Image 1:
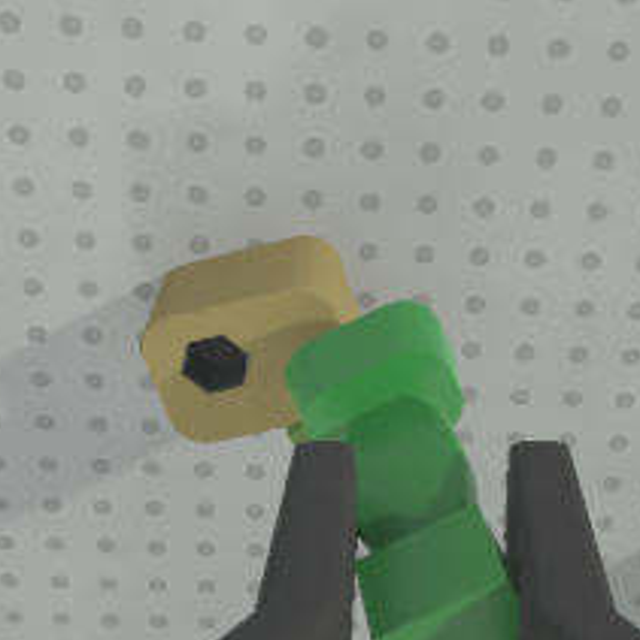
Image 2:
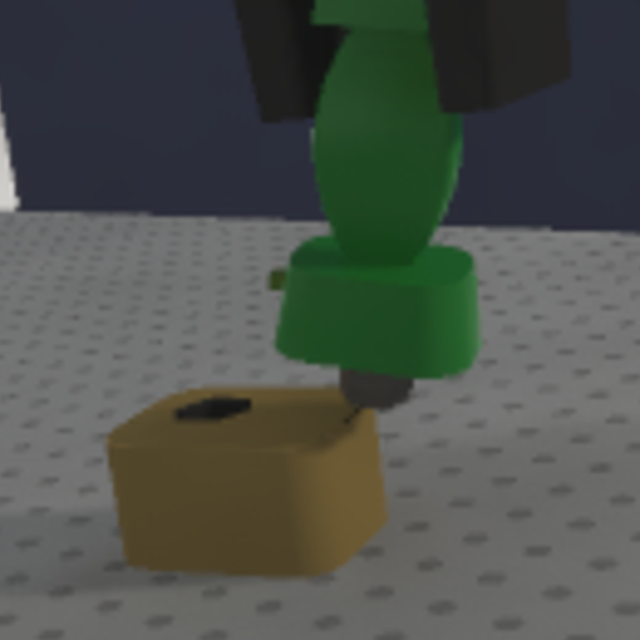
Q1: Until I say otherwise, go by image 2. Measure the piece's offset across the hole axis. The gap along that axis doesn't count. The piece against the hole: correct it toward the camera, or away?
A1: away
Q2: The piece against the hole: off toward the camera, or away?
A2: toward the camera
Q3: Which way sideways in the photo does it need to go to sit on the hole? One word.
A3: left
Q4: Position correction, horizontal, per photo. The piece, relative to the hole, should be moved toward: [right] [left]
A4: Left
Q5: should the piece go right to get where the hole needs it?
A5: no
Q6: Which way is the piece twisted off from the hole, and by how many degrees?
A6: Counterclockwise, 7°
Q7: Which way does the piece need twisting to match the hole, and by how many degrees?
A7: Clockwise, 7°
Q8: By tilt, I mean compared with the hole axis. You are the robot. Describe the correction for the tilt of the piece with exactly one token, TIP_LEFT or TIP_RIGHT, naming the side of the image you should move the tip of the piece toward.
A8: TIP_RIGHT
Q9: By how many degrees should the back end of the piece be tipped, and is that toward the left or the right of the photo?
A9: 8°, toward the left.
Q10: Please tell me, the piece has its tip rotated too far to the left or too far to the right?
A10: Too far to the left.
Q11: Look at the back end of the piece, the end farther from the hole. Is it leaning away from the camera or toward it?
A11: Toward it
